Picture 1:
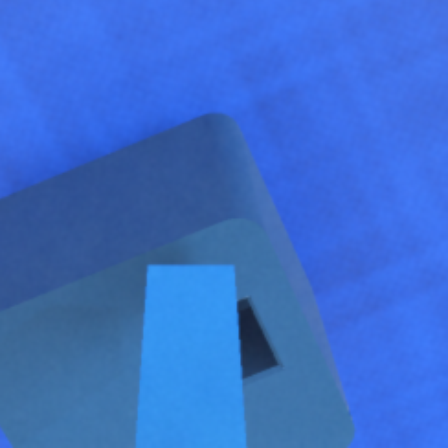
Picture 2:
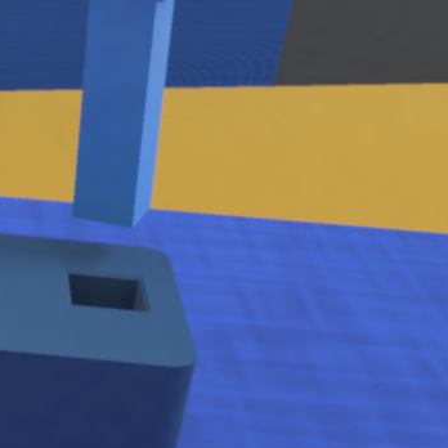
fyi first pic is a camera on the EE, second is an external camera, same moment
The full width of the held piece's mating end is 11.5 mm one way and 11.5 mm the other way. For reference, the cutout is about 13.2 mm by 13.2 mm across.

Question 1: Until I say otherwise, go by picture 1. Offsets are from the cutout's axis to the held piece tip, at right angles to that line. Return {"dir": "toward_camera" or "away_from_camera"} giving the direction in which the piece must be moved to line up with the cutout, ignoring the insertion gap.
{"dir": "away_from_camera"}
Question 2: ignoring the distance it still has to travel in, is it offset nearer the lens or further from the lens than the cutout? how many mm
nearer the lens, 15.2 mm
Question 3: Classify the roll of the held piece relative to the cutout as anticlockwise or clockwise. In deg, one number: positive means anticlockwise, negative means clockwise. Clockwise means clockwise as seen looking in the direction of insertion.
-22.8
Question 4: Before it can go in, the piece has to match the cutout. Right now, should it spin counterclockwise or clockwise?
counterclockwise
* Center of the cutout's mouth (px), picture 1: [222, 350]
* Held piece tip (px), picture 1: [190, 301]
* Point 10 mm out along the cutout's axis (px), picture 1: [229, 396]
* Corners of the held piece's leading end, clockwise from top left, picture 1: [147, 265], [234, 265], [232, 337], [149, 337]
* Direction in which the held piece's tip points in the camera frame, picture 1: [0.00, -0.34, 0.94]
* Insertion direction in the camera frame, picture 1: [-0.07, -0.32, 0.94]
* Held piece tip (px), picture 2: [111, 211]
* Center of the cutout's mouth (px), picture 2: [106, 289]
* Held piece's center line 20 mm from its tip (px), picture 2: [121, 107]
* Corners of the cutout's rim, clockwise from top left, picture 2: [68, 270], [139, 277], [147, 310], [72, 303]
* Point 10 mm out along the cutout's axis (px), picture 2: [115, 239]
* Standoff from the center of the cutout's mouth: 8.5 mm
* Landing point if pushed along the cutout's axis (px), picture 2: [104, 253]
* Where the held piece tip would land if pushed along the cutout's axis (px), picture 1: [186, 266]
